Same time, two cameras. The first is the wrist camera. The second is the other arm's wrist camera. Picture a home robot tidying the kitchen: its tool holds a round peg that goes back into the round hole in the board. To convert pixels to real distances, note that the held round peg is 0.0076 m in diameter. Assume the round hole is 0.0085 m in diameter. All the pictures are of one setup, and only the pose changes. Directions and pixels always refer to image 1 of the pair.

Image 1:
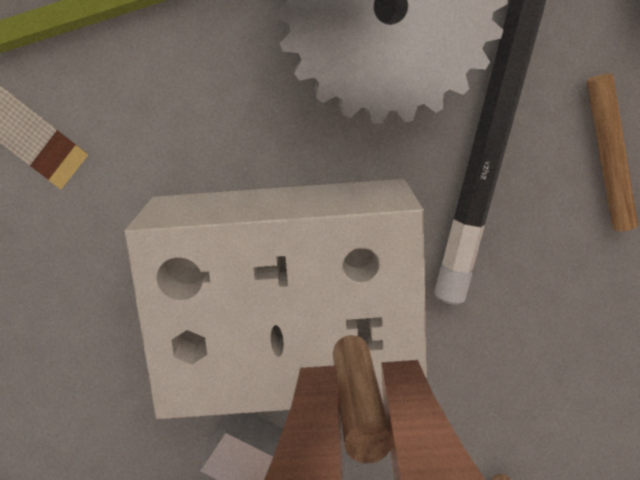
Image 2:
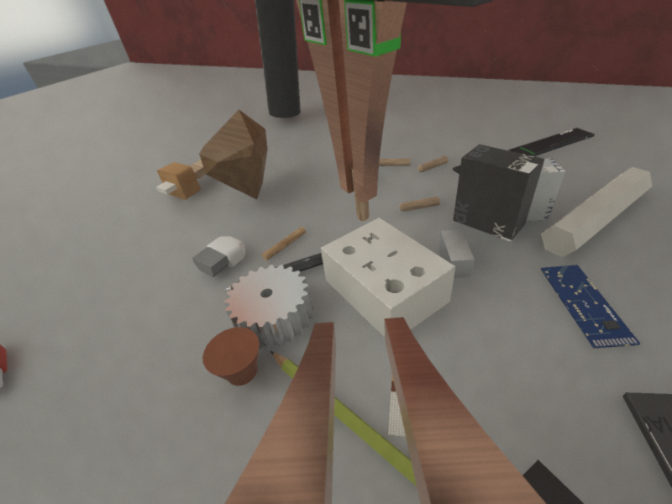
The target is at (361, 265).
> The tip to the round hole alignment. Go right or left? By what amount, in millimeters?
Right, 5.7 mm
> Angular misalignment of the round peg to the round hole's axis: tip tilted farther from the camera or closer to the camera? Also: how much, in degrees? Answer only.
Farther, 0.7 degrees
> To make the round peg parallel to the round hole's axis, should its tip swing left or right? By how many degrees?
Right, 1.3 degrees
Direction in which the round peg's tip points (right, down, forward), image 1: [-0.04, -0.30, 0.95]

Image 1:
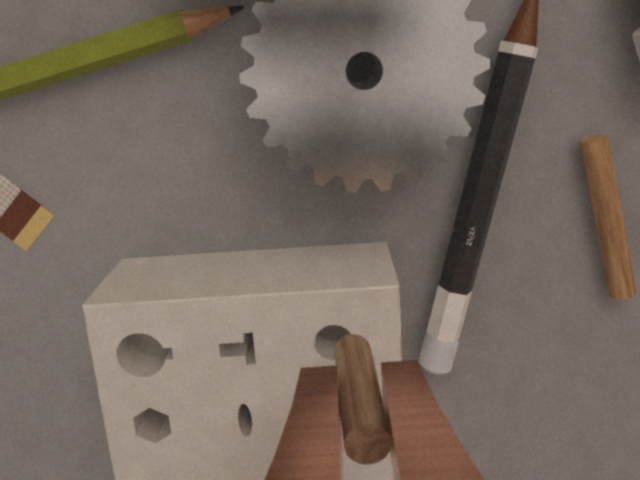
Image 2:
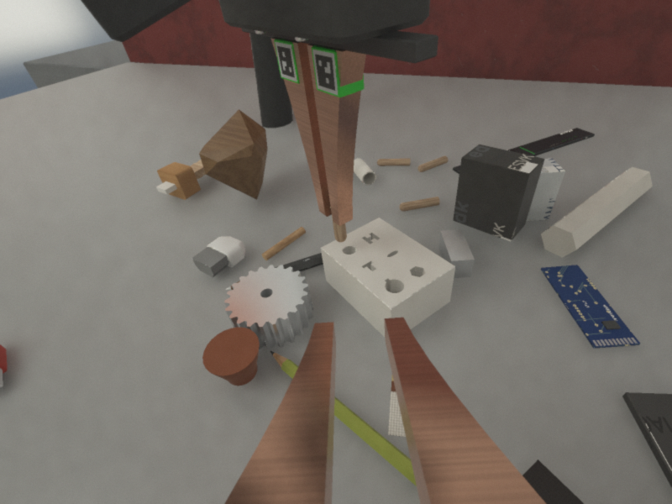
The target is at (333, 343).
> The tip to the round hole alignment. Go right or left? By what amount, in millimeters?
Left, 3.8 mm
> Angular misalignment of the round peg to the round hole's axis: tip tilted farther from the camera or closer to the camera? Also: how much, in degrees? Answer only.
Closer, 0.9 degrees
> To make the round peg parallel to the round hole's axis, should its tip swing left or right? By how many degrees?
Right, 1.7 degrees
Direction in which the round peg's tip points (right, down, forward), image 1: [-0.03, -0.31, 0.95]
